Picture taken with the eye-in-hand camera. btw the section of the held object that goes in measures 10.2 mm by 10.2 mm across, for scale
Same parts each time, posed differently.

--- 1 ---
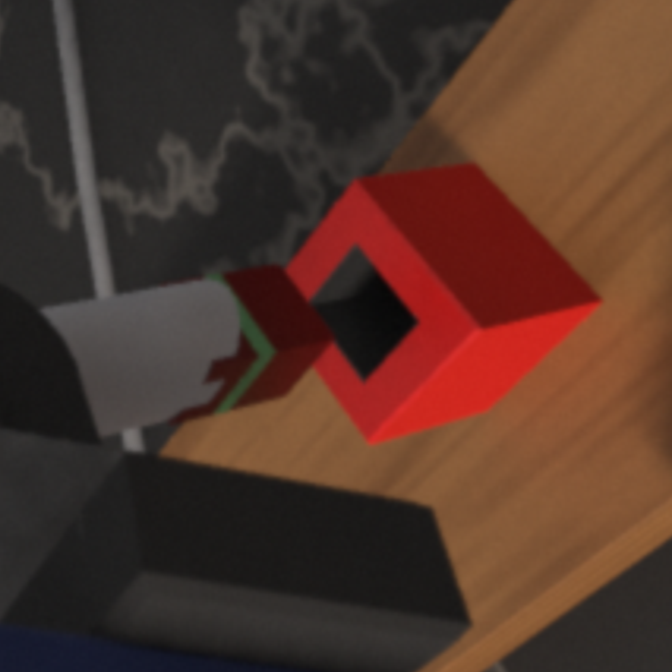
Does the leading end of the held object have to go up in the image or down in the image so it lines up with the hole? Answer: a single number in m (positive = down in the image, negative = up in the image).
0.0000

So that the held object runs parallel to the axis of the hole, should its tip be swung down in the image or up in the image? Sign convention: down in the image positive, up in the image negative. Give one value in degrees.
0

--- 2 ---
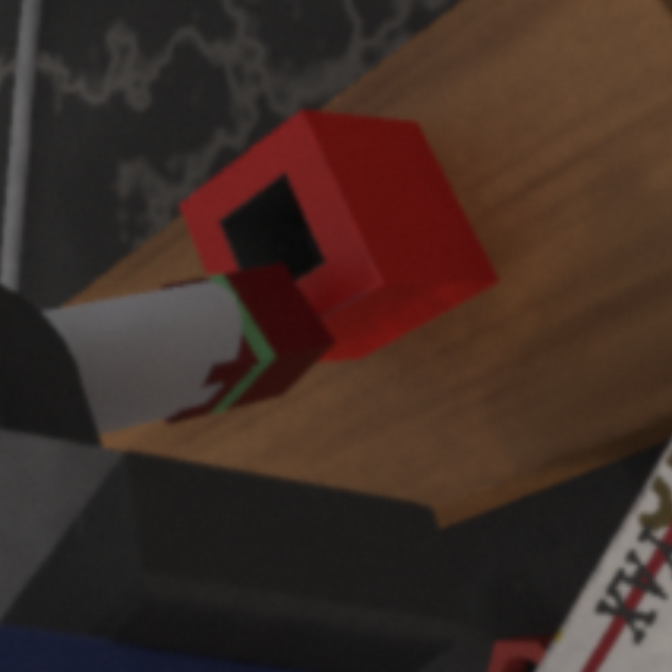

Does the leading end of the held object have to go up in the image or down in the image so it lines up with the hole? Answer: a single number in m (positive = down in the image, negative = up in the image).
-0.0096

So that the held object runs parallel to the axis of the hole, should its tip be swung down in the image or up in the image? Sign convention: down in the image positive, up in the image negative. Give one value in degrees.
7

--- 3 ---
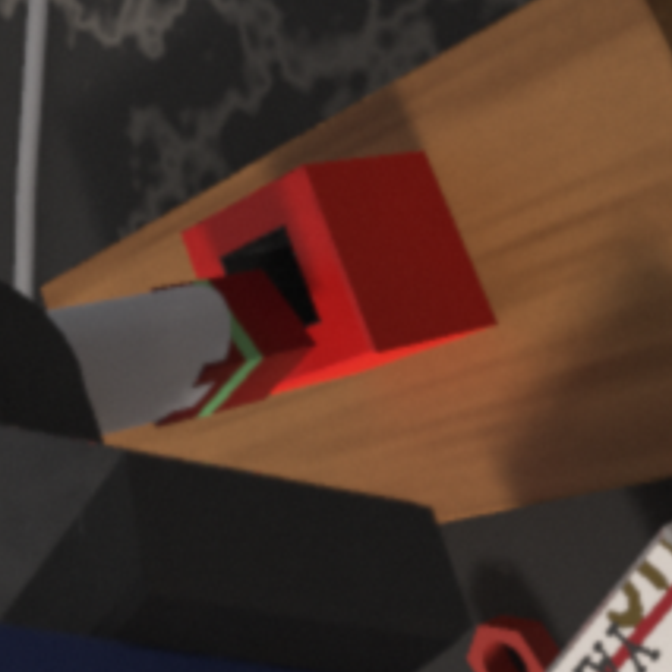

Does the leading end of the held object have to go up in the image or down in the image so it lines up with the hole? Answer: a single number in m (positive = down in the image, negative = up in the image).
-0.0048

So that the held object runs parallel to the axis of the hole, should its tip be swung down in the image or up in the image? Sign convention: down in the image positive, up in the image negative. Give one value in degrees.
0

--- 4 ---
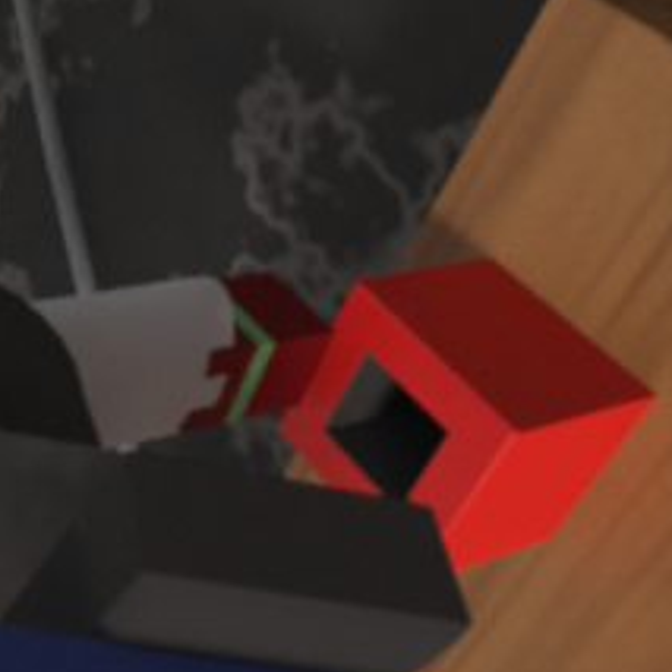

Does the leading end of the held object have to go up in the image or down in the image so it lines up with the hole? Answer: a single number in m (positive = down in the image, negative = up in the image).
0.0111

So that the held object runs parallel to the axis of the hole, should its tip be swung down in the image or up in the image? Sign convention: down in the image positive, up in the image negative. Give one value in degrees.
0

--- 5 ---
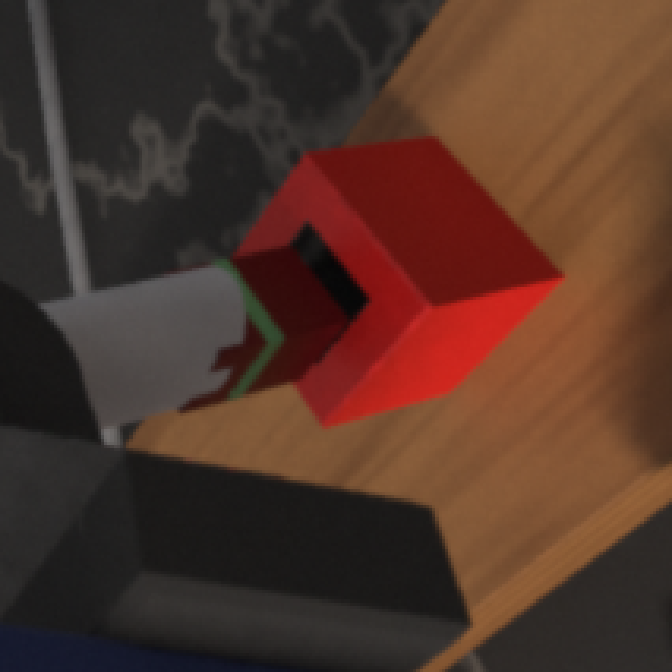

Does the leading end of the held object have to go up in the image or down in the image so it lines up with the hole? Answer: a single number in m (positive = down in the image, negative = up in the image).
-0.0017

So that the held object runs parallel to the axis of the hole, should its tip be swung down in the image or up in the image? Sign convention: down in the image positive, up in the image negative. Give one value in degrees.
1

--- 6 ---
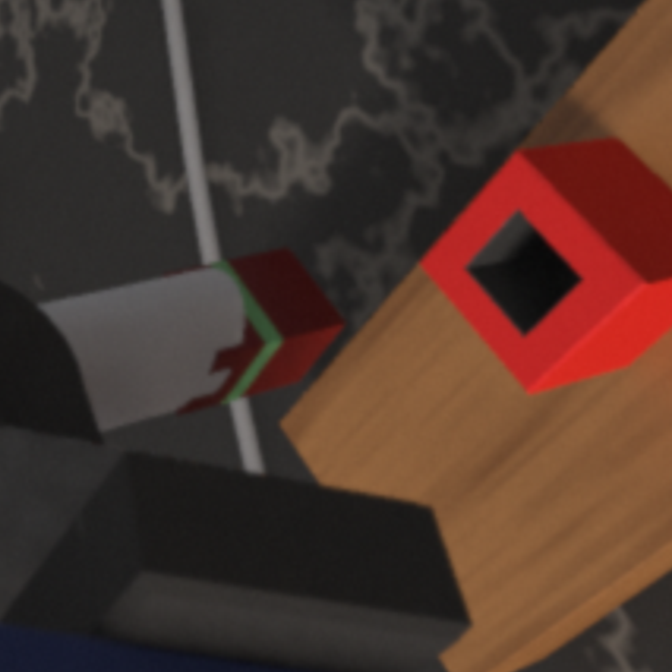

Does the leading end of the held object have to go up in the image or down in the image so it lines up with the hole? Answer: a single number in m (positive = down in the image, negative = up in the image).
0.0007

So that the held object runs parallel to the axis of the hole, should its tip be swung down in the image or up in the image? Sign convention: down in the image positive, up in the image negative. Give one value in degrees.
2
